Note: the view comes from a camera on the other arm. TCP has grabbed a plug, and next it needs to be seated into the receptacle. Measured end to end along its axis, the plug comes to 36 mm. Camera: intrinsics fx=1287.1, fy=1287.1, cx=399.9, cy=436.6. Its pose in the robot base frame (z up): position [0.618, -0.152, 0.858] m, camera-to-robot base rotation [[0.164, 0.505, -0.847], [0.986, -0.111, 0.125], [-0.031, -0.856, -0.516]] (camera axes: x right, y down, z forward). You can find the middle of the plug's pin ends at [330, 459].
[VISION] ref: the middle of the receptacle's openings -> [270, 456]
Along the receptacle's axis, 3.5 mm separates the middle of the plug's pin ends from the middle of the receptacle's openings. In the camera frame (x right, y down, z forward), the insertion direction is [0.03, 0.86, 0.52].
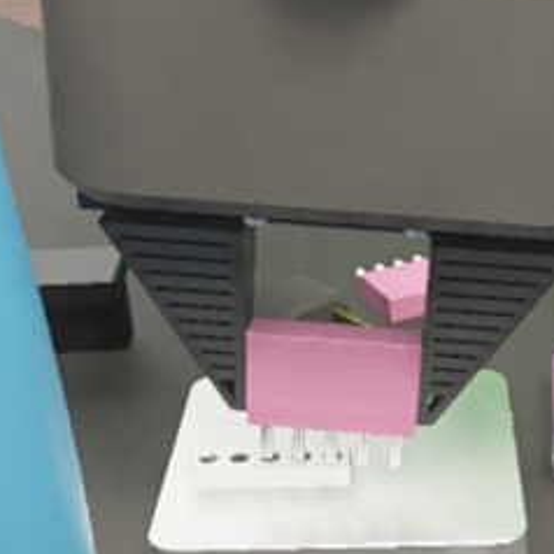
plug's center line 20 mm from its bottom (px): [333, 389]
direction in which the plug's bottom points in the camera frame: [-0.06, 0.86, 0.51]
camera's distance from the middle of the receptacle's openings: 33.3 cm
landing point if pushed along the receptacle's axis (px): [331, 471]
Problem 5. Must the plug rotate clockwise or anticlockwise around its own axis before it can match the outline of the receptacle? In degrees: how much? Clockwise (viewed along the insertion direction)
2° anticlockwise
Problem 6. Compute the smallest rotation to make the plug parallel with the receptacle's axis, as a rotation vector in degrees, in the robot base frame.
[5, -1, 0]
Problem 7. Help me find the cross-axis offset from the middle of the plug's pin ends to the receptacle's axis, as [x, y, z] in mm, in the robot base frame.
[-10.2, -14.5, 0.0]
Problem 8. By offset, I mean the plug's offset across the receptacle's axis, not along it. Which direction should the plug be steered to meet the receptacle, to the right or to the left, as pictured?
It should be steered to the left.
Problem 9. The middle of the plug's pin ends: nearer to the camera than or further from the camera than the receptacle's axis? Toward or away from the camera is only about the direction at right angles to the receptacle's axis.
nearer
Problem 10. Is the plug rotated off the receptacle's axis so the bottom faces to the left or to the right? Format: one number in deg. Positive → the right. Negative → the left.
-5
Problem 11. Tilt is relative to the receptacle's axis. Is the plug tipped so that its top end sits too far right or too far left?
right
